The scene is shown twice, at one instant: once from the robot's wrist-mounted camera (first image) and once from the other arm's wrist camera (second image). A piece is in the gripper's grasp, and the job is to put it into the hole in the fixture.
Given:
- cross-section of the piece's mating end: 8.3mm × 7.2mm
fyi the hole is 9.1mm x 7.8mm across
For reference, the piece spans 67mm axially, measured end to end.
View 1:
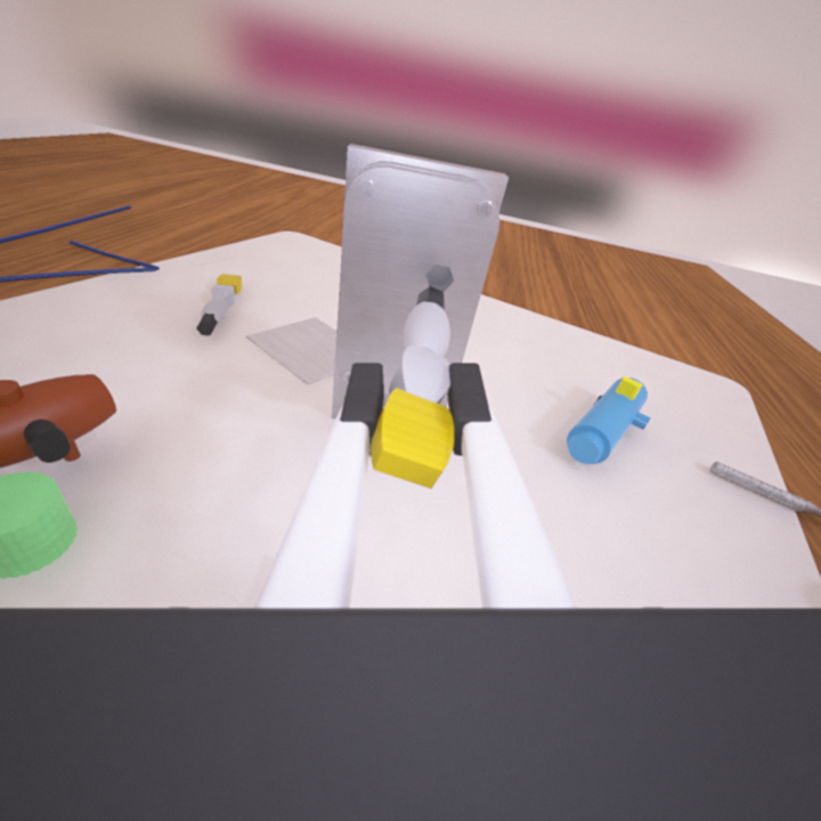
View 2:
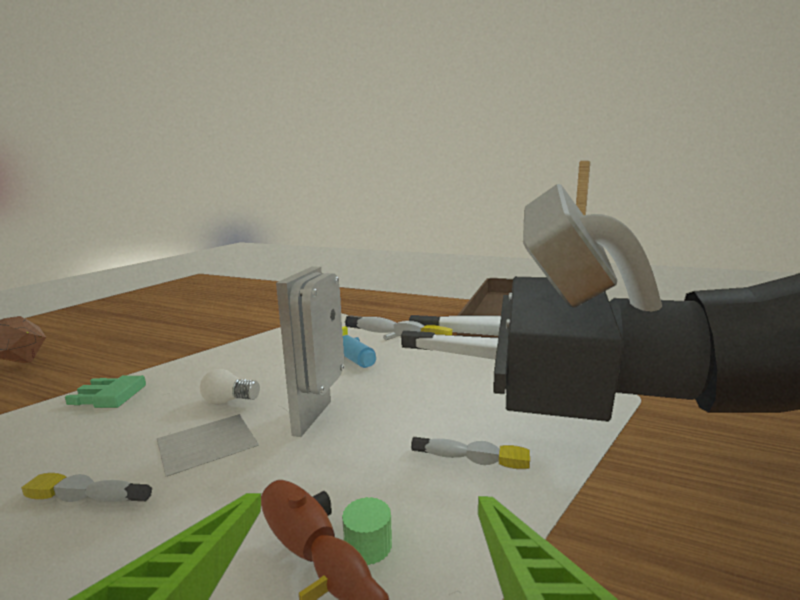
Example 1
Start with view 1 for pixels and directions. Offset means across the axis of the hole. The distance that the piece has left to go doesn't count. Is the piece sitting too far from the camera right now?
Yes
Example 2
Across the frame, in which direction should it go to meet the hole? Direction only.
right
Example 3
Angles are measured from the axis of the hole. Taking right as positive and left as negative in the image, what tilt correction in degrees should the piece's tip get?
-5°
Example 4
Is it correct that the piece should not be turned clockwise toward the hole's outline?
Yes
